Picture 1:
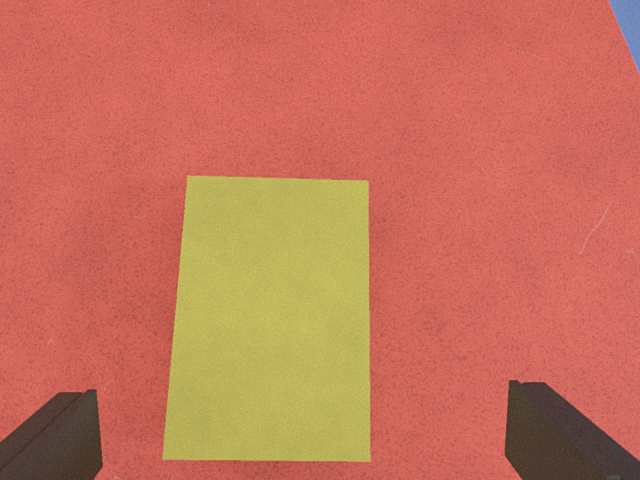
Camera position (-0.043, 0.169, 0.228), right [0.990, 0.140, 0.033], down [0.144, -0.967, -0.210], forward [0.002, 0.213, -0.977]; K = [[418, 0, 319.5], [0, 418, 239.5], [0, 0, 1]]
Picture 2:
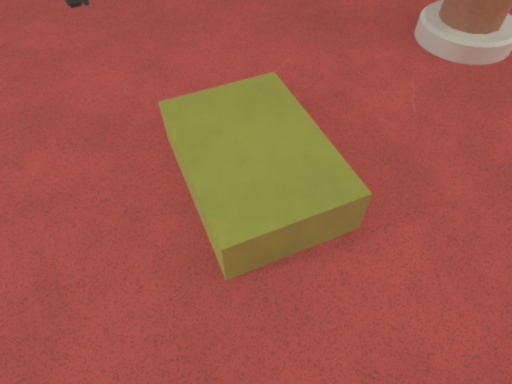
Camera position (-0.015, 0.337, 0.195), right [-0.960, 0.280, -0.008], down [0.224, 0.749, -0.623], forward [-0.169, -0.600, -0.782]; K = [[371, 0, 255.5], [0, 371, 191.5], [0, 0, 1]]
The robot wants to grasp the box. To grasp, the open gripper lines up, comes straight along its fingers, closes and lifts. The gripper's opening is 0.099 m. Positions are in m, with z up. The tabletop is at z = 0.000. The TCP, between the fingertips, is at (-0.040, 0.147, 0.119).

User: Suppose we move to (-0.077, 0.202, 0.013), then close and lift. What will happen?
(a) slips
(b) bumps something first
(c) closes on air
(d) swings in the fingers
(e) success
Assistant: b

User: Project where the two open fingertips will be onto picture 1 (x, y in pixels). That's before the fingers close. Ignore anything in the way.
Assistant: (153, 257) and (344, 255)

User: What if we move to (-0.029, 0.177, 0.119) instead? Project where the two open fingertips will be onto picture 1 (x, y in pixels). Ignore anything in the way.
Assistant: (171, 308) and (550, 302)

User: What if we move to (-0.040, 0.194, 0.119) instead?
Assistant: (145, 238) and (513, 235)

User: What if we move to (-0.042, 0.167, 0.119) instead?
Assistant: (112, 343) and (501, 336)

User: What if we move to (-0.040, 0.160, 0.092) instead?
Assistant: (151, 365) and (468, 358)

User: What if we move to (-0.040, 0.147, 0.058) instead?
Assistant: (175, 391) and (431, 385)
